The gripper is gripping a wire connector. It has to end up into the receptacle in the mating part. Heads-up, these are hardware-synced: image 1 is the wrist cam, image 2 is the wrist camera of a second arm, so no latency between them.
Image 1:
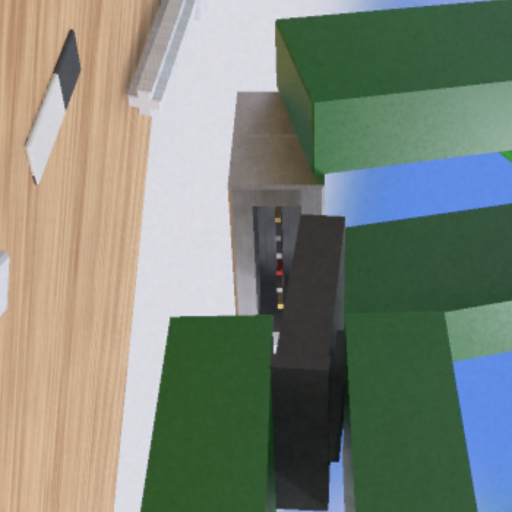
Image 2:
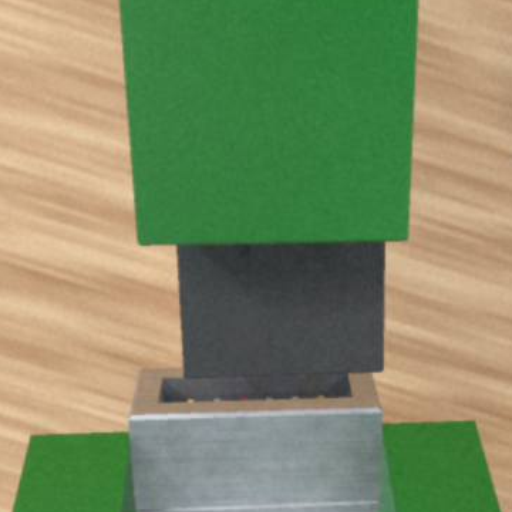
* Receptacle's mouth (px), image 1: [278, 271]
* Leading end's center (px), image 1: [323, 279]
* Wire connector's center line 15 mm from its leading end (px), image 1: [311, 361]
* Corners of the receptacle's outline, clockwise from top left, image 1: [252, 206], [301, 205], [303, 331], [258, 332]
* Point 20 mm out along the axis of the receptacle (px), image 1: [275, 379]
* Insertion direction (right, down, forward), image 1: [-0.08, -0.58, 0.81]
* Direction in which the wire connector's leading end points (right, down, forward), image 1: [0.02, -0.58, 0.82]
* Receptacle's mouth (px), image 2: [255, 387]
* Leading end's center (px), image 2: [283, 367]
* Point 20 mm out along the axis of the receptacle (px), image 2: [251, 220]
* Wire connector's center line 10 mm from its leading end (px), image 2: [281, 277]
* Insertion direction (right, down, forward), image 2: [-0.01, 0.91, 0.42]
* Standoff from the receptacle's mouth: 5 mm
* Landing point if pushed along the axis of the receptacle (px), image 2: [284, 411]
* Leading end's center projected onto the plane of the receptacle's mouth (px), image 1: [322, 253]
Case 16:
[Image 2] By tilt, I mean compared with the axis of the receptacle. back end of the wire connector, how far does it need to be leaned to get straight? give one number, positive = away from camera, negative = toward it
-6°
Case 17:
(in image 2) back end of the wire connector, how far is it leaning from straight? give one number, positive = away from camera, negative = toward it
+6°
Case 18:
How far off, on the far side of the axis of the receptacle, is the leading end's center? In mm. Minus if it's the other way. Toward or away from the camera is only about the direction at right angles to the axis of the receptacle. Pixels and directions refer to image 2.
-6
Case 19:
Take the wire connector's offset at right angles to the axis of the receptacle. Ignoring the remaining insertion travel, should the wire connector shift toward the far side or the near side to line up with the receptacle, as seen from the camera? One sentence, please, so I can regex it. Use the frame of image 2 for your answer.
It should shift toward the far side.
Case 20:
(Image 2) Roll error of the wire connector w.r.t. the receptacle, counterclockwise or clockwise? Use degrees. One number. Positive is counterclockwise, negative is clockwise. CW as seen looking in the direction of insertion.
0
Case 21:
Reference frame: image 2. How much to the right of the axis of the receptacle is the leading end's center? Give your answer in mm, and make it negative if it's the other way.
3
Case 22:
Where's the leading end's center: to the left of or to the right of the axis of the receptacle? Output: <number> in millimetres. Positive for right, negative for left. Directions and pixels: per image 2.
3
